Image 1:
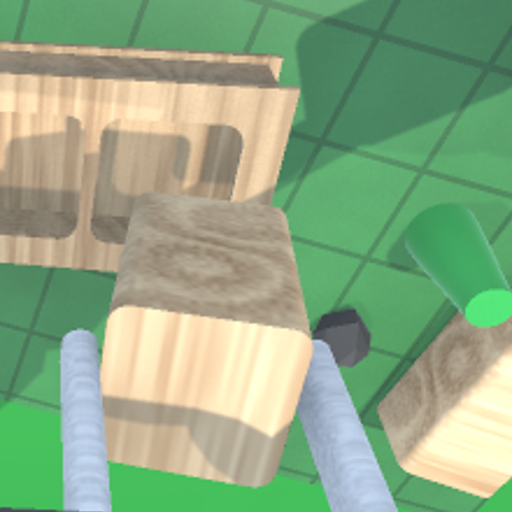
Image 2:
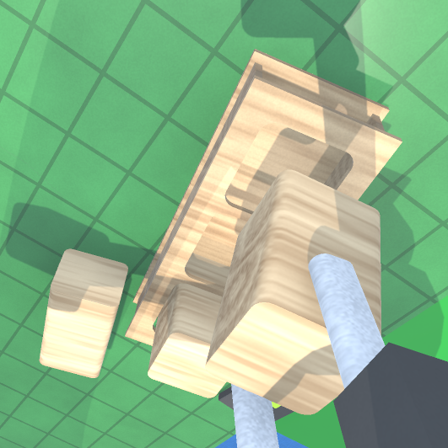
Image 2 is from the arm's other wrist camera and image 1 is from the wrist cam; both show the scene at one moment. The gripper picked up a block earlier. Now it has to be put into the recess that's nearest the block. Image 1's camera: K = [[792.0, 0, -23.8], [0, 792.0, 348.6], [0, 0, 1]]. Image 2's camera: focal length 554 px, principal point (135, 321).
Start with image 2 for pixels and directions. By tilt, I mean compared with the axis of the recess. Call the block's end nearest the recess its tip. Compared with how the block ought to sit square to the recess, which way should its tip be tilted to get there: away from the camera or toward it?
Away from the camera
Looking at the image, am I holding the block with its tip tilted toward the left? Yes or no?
No
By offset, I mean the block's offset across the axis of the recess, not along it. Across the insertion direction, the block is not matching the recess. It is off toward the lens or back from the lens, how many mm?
Toward the lens, 4.8 mm.
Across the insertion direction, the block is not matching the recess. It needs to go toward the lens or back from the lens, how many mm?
Back from the lens, 4.8 mm.
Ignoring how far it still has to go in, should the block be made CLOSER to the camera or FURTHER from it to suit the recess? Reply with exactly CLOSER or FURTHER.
FURTHER
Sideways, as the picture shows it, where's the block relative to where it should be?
Too far right
